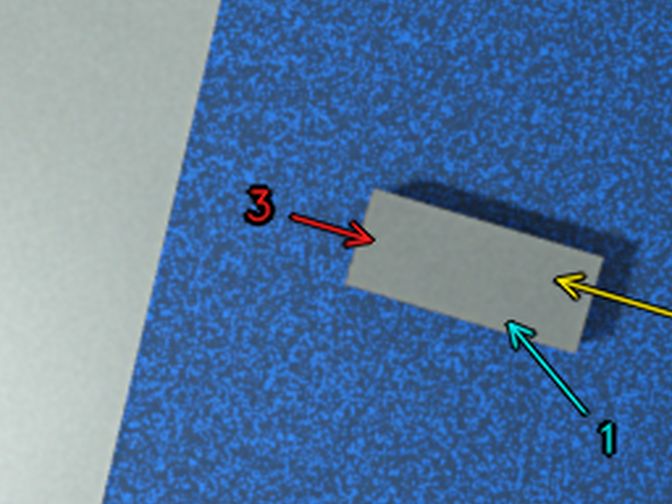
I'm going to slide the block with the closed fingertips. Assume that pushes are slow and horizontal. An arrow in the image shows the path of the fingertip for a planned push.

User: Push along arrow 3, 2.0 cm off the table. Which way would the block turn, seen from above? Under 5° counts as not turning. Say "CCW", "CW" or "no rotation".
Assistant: no rotation
